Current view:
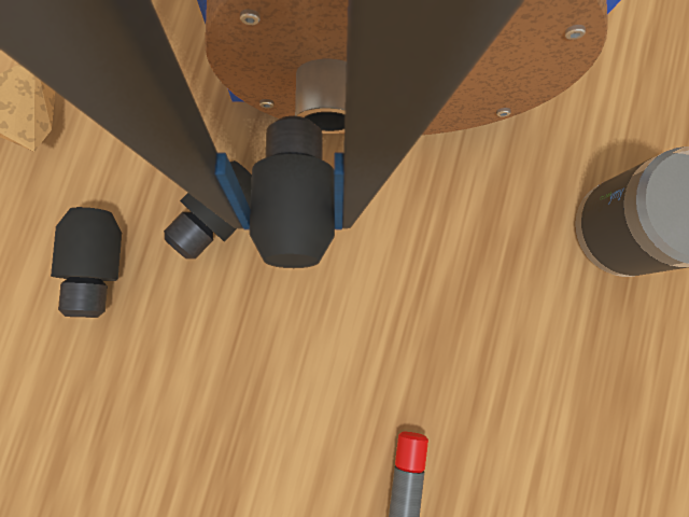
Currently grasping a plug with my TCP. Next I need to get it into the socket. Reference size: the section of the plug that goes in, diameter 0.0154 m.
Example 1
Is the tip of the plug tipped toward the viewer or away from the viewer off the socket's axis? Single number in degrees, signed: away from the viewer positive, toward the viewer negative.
8

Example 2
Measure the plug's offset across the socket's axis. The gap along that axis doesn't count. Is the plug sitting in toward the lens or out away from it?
in
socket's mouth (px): (328, 121)
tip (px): (294, 125)
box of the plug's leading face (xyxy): [275, 115, 313, 135]
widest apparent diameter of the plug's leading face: 39 px
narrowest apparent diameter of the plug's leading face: 19 px
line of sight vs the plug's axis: 61 deg
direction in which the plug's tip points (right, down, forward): [-0.01, -0.96, 0.27]
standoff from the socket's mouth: 6.9 mm
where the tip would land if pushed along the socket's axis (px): (295, 102)
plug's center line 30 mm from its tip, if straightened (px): (291, 233)
